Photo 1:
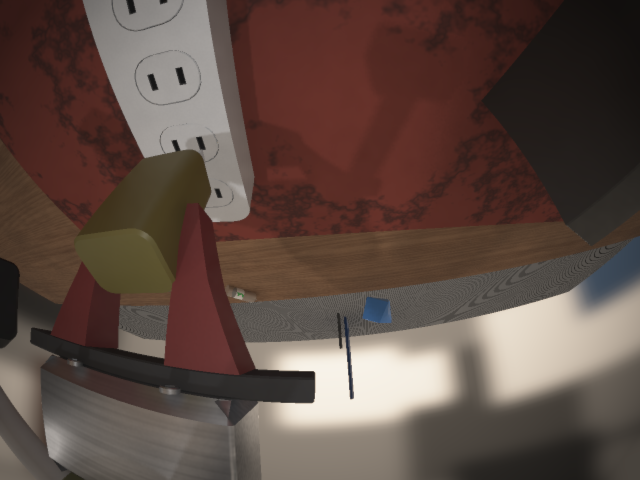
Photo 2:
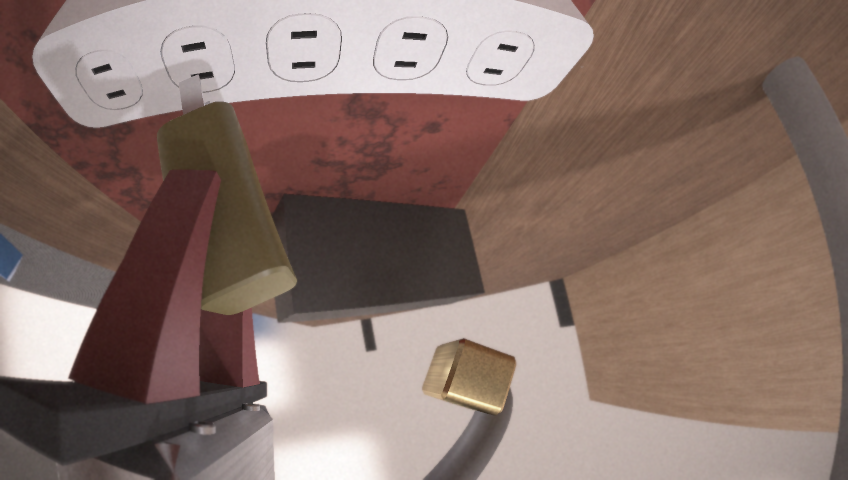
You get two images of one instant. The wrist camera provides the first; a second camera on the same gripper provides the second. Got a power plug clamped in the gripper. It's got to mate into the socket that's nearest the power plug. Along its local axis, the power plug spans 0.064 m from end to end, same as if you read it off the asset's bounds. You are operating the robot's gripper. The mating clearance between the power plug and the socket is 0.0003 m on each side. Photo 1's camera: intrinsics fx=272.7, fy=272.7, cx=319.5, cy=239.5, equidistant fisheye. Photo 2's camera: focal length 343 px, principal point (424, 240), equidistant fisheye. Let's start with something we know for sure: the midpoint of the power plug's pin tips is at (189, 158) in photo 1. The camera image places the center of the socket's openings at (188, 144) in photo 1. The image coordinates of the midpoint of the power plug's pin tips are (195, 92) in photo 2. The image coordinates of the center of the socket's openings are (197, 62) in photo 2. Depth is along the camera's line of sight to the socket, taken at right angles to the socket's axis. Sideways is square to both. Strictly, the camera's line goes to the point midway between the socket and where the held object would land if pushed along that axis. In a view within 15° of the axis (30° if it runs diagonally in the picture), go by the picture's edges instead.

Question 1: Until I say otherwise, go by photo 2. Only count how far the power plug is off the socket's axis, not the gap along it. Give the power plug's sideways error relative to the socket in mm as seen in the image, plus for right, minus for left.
+1.6 mm
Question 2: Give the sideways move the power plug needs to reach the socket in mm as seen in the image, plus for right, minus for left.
-1.6 mm
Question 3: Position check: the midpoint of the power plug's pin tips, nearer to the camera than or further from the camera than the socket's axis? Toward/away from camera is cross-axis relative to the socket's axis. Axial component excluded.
Further
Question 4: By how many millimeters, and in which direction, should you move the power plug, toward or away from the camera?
3.2 mm toward the camera
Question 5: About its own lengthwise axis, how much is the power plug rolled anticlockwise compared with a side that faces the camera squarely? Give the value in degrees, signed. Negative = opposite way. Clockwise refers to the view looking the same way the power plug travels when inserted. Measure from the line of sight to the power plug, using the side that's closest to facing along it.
10.5
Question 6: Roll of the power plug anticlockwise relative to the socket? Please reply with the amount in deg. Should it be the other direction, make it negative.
2.1
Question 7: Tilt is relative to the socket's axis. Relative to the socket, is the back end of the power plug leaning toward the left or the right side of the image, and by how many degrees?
Toward the right side, 16.3 degrees
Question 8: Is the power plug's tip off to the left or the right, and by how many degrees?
The left, 16.3°
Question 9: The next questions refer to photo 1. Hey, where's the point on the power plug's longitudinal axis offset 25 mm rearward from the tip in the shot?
(168, 187)
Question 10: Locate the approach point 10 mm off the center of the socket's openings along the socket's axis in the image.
(182, 159)
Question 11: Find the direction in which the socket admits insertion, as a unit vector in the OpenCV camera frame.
[-0.05, -0.84, 0.53]
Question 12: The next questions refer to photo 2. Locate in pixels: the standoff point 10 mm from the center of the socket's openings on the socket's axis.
(191, 84)
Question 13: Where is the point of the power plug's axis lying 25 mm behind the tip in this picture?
(208, 157)
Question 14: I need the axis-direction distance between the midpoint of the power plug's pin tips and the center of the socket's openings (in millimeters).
10.0 mm
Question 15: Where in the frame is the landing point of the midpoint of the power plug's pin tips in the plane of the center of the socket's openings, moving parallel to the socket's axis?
(200, 70)
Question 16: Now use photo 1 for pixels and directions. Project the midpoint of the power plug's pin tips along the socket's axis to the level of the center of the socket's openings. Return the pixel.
(195, 143)
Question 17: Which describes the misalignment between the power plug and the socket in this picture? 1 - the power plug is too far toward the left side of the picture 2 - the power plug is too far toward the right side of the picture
2
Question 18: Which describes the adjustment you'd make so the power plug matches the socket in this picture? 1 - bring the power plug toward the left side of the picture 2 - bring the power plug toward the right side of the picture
1
